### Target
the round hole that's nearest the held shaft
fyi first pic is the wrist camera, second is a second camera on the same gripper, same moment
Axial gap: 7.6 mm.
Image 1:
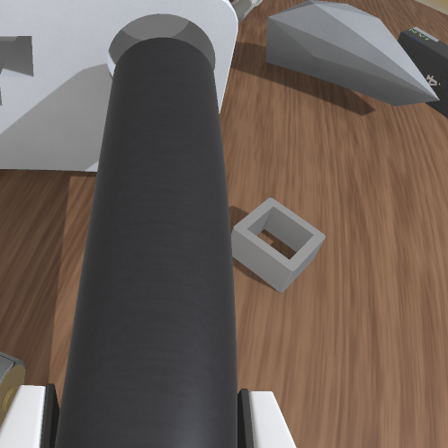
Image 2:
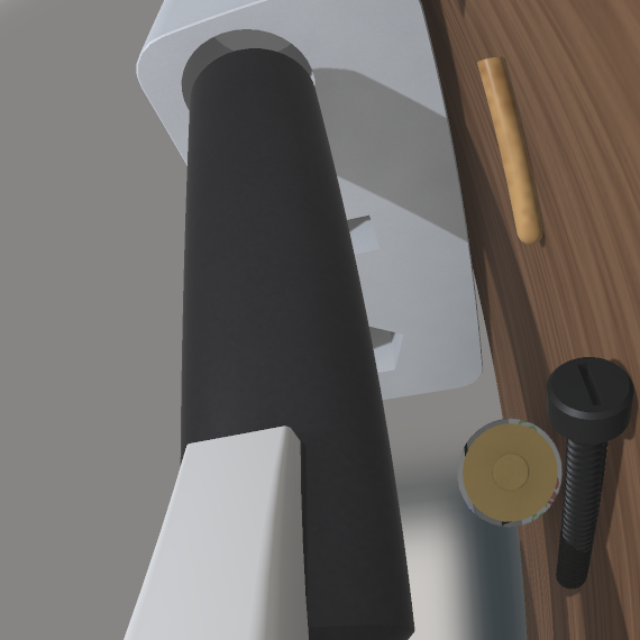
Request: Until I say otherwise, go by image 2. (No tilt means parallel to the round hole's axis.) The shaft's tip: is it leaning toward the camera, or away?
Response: toward

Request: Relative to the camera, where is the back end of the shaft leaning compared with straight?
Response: Away from the camera

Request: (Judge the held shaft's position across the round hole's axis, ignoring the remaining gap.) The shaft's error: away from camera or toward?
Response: Toward the camera.

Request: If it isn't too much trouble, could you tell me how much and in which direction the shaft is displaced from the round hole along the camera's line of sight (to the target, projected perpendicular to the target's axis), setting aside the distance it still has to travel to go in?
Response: 1.2 mm toward the camera

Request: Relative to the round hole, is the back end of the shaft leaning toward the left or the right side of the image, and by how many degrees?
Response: Toward the right side, 5 degrees

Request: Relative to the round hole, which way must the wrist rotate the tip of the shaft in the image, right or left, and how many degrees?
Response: Right, 5 degrees
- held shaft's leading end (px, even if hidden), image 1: (164, 77)
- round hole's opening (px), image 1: (161, 62)
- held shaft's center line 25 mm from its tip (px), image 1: (163, 123)
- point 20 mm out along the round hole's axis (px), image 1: (166, 91)
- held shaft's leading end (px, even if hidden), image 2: (253, 98)
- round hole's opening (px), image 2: (248, 88)
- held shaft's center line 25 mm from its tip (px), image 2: (259, 156)
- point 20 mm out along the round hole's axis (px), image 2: (244, 127)
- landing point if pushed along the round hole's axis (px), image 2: (254, 84)
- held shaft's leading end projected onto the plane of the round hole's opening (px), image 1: (162, 67)

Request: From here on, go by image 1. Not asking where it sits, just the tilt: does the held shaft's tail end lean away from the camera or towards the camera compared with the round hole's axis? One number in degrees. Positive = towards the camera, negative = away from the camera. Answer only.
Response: -3
